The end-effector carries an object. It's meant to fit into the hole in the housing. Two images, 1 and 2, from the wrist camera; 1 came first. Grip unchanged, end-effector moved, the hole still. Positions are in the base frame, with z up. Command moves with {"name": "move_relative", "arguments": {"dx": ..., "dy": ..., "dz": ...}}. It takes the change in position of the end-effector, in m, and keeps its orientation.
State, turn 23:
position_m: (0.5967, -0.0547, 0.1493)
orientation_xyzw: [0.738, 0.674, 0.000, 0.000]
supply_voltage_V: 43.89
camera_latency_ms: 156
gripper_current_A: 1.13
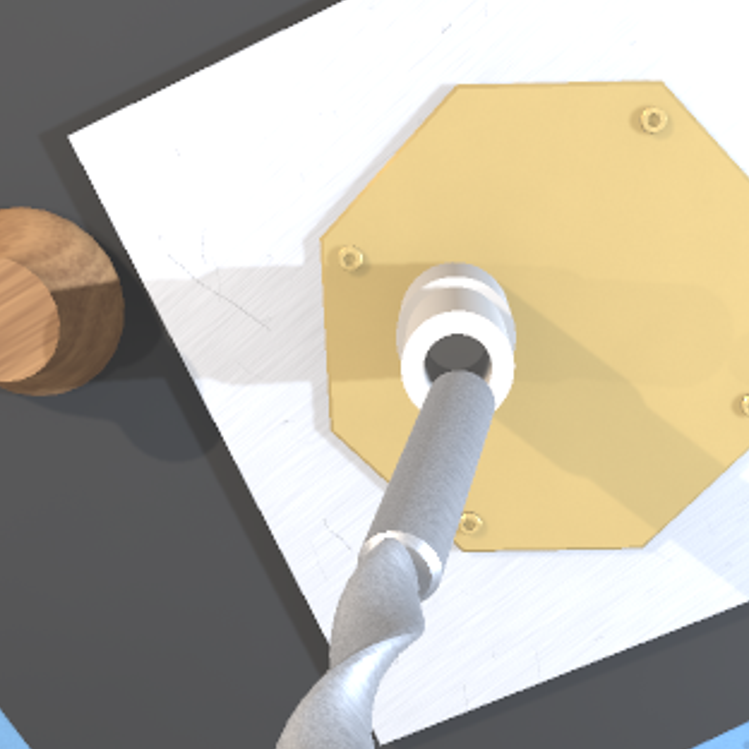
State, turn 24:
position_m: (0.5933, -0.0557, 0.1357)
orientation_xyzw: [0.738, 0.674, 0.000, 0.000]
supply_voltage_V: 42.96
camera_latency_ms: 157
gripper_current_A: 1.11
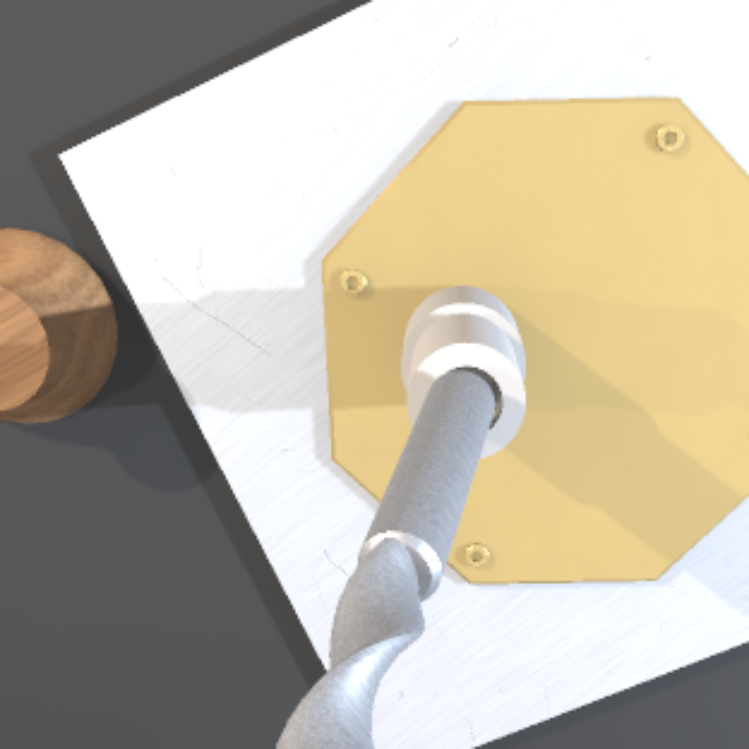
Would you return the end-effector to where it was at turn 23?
{"name": "move_relative", "arguments": {"dx": 0.0034, "dy": 0.0010, "dz": 0.0136}}

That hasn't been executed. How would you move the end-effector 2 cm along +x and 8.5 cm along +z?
{"name": "move_relative", "arguments": {"dx": 0.0200, "dy": 0.0000, "dz": 0.0850}}
